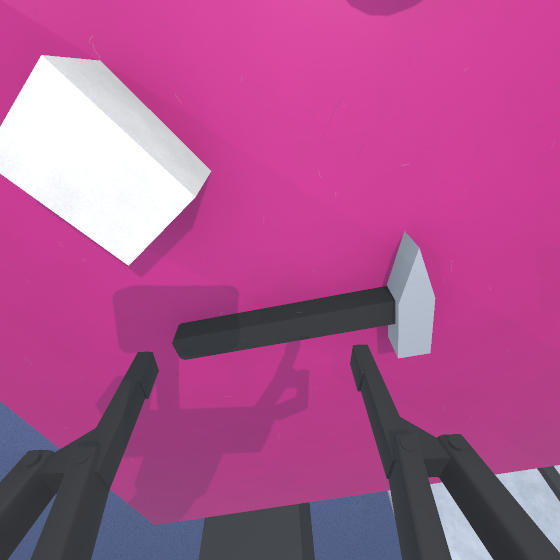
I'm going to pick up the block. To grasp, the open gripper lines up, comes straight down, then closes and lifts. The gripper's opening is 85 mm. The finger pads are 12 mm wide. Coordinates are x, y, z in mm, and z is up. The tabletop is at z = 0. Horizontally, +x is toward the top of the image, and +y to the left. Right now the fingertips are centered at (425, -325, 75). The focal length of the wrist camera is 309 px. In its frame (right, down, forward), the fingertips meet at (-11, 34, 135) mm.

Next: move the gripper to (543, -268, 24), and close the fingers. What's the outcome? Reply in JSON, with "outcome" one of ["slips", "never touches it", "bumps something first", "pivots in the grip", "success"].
{"outcome": "never touches it"}
